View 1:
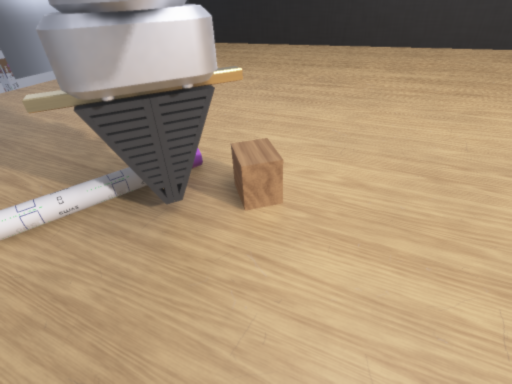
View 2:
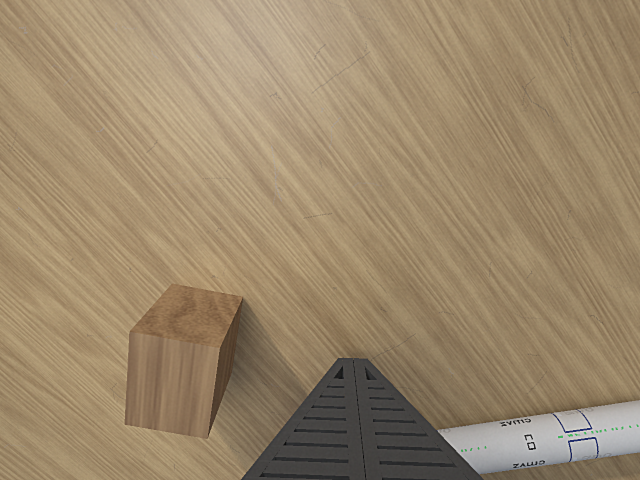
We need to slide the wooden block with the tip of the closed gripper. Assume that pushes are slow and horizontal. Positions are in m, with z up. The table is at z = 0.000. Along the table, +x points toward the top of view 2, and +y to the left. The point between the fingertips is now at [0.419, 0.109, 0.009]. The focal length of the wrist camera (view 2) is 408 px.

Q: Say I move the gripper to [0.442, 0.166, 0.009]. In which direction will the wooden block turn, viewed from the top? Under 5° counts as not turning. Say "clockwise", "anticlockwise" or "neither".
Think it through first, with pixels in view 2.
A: The push goes from [352, 371] to [182, 309].
In view 2, it goes mostly left.
The center of mass is at [188, 355]. Projected to the push's height, it's at [195, 343].
The push's line passes above the center of mass.
Pushing left, above the center of mass, turns it counterclockwise.
Answer: anticlockwise
